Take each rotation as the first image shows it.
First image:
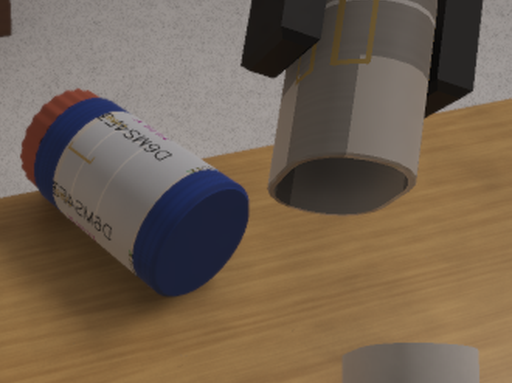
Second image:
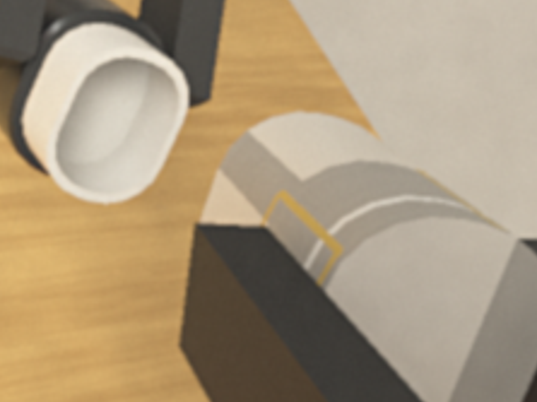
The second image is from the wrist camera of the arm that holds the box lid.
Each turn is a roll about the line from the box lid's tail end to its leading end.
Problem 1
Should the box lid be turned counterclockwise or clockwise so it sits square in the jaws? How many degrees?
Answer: 11.0° clockwise

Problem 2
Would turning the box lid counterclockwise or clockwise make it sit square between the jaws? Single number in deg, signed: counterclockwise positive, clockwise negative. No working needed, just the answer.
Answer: -11.0

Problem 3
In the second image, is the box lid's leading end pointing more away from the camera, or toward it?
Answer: Away

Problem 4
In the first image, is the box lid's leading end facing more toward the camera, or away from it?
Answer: Toward
